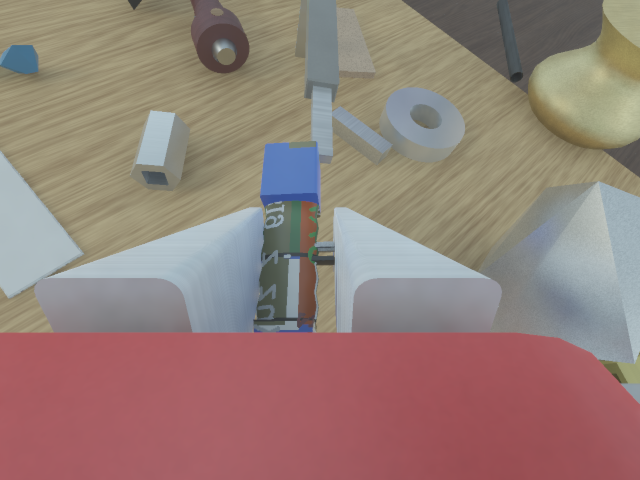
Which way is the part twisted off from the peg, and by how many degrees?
Counterclockwise, 14.6°

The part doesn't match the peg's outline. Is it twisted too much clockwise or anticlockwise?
anticlockwise

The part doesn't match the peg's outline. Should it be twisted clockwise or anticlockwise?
clockwise

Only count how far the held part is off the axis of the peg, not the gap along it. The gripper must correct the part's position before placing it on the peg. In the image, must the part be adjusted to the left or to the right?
To the right

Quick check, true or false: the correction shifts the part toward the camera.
False

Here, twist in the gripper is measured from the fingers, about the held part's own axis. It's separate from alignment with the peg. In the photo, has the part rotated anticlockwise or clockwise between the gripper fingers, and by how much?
It has rotated 4.6° anticlockwise between the fingers.

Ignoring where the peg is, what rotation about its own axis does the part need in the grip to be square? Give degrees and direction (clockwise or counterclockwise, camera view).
4.6° clockwise
